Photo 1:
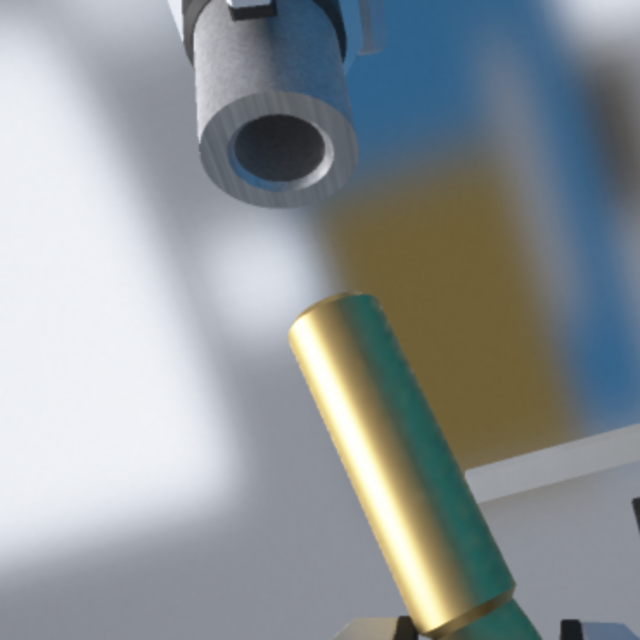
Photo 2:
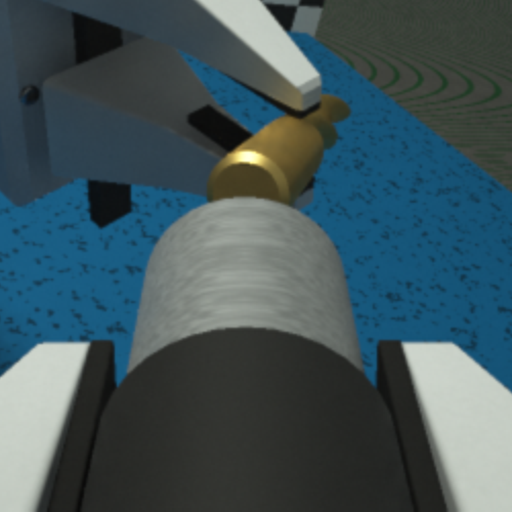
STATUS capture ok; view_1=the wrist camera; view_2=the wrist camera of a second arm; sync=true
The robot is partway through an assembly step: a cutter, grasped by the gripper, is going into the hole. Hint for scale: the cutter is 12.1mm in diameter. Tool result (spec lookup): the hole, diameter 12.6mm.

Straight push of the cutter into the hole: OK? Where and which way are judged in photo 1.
No. Swing the cutter's tail end 15 degrees left and 12 degrees towards the camera, pivoting on its leading end. Shift the cutter 4 mm left. Then push it straight in.
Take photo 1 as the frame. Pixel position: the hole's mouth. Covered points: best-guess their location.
(281, 154)
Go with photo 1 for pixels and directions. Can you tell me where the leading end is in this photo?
(330, 312)
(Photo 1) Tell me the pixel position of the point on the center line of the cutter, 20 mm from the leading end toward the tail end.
(396, 456)
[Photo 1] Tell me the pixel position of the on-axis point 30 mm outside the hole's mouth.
(303, 327)
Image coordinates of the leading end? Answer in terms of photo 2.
(245, 195)
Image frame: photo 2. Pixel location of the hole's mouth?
(244, 288)
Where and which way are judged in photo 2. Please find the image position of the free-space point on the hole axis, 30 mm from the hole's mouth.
(244, 167)
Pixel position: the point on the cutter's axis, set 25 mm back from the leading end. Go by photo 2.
(277, 163)
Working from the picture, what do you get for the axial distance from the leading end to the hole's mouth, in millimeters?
28
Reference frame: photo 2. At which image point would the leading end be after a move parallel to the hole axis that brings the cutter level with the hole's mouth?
(246, 316)
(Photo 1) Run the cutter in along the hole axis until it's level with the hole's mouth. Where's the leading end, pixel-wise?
(306, 152)
